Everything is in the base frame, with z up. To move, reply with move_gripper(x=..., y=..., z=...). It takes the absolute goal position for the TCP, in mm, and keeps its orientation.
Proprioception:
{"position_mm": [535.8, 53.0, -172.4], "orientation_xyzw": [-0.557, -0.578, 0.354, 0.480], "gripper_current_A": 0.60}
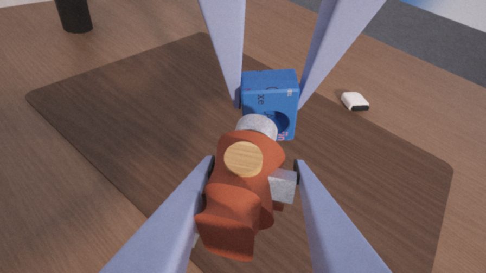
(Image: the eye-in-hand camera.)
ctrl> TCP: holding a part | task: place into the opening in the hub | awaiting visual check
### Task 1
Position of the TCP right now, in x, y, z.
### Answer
[535.8, 53.0, -172.4]
